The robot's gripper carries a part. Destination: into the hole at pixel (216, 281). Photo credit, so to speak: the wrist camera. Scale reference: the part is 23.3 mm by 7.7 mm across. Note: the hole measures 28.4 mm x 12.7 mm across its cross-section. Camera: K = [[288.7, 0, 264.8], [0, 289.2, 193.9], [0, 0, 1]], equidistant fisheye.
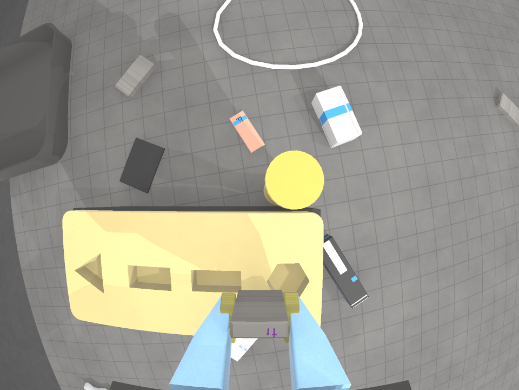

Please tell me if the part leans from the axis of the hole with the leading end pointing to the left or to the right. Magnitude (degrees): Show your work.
Leading end at (260, 296)
30 mm back along its center line: (259, 317)
If it were straight, that would be at (259, 317)
The difference has a component of 0.0 px to the left
At about 2.23 px/mm, that's 0.0 / 2.23 = 0.0 mm
Its tail end leans asin(0.0 / 30) = 0° that way
=> 0 degrees
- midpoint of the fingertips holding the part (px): (259, 302)
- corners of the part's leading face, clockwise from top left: (240, 291), (279, 291), (279, 300), (240, 301)
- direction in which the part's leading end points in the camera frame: [-0.01, 0.02, 1.00]
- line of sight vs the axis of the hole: 18 degrees
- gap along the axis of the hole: 3.8 mm
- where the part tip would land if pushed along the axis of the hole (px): (260, 294)
